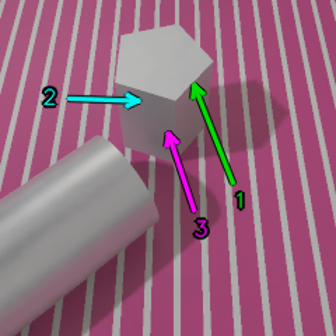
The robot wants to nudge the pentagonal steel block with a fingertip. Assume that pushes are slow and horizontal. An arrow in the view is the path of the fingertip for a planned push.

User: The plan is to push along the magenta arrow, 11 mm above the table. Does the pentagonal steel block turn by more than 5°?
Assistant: No.

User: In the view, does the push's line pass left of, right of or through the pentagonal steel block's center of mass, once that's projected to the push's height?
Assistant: Through it

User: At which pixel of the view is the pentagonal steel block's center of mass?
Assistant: (160, 95)

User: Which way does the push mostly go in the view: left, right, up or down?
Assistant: up
